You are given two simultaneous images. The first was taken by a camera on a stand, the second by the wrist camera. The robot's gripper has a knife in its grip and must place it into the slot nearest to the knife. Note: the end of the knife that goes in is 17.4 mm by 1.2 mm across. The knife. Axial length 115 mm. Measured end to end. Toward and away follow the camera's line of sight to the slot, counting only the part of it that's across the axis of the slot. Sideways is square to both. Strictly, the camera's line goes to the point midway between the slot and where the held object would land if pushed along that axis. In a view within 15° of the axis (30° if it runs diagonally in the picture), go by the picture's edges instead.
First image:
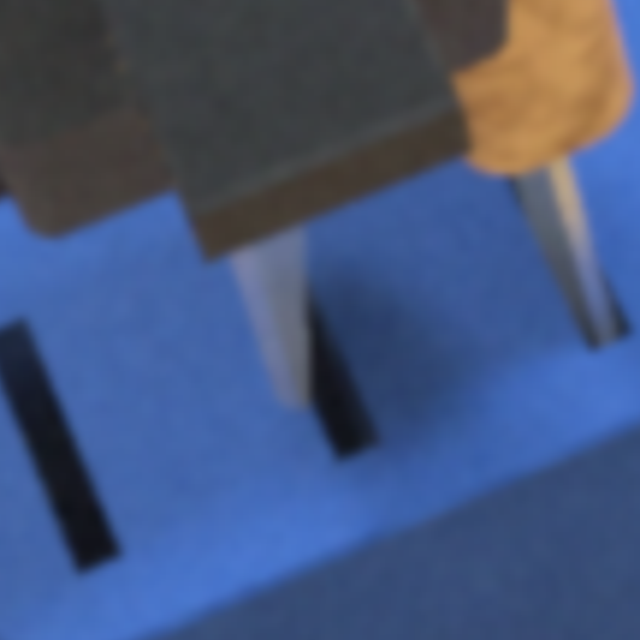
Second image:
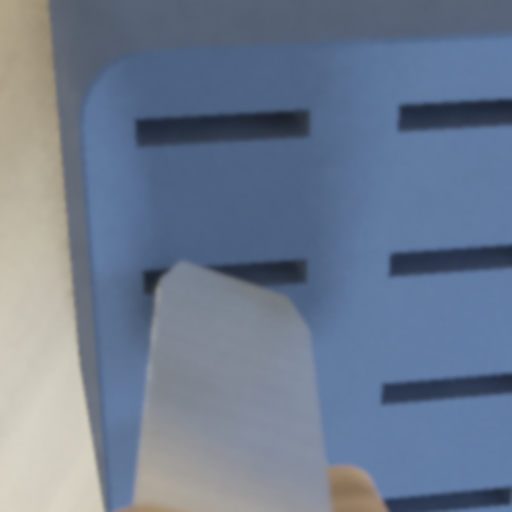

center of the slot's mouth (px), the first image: (307, 334)
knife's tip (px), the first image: (301, 315)
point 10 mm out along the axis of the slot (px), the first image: (278, 254)
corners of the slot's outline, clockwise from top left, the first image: (233, 227), (278, 209), (382, 443), (336, 463)
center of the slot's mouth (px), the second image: (225, 277)
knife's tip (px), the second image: (233, 281)
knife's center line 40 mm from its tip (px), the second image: (235, 454)
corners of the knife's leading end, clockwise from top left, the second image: (181, 260), (287, 296), (285, 301), (179, 265)
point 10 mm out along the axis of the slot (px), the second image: (240, 311)
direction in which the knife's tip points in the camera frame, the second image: [-0.01, -0.58, 0.81]
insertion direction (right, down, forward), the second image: [-0.17, -0.57, 0.80]
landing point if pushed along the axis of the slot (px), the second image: (232, 277)
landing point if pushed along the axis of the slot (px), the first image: (304, 325)

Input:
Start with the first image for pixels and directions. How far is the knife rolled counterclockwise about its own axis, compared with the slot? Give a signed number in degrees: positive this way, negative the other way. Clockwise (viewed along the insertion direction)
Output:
-20

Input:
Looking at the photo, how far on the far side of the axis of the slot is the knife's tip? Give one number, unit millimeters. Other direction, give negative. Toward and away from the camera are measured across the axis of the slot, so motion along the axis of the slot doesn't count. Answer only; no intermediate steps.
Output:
0.7

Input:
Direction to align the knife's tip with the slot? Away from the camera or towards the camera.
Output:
towards

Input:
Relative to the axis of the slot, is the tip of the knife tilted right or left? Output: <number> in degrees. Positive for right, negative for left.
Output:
-1

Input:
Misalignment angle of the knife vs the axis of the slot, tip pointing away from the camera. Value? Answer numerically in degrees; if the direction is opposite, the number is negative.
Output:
9

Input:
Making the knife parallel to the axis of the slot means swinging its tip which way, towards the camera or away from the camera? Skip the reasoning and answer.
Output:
towards
